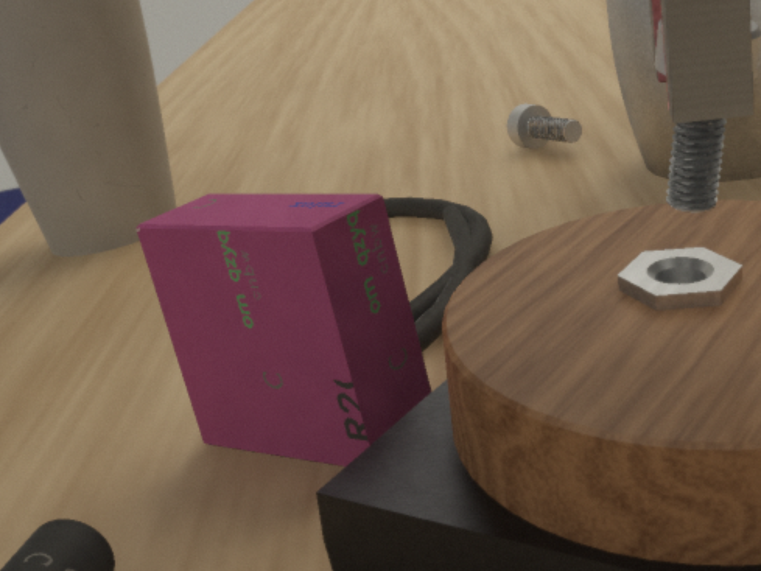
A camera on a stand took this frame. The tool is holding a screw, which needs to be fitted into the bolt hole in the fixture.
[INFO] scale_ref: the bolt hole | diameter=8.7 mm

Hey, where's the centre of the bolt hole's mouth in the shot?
(680, 270)
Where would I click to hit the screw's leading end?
(691, 203)
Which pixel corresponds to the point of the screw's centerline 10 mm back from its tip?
(697, 142)
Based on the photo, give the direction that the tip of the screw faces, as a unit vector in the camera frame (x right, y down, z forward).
[-0.08, 0.91, 0.40]
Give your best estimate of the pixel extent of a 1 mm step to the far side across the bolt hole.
2.4
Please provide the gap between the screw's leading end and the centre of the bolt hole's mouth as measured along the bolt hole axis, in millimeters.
16 mm
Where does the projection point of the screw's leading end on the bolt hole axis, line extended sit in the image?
(677, 178)
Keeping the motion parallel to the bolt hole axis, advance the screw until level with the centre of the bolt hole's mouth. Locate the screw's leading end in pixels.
(693, 299)
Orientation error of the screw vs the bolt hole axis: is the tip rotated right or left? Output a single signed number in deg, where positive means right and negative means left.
-6.9
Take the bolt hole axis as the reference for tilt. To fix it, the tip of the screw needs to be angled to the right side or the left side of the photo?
It needs to be angled to the right side.
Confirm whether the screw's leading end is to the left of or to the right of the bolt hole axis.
right
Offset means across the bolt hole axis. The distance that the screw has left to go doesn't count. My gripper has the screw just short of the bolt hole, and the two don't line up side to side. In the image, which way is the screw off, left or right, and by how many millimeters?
Right, 2 mm
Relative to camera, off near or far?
Near
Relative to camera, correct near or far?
Far
